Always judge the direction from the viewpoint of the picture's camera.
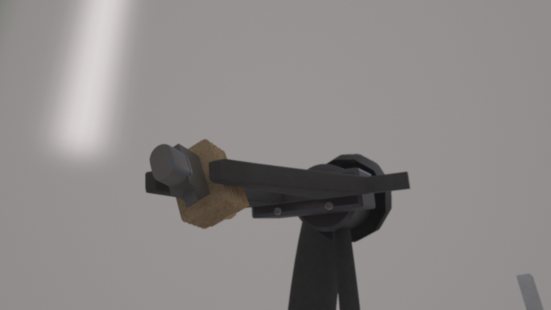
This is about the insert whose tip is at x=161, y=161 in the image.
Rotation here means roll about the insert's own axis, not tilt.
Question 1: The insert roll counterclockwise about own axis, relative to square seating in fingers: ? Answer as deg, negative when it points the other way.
22.4
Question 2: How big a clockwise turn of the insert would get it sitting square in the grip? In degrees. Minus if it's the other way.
22.4
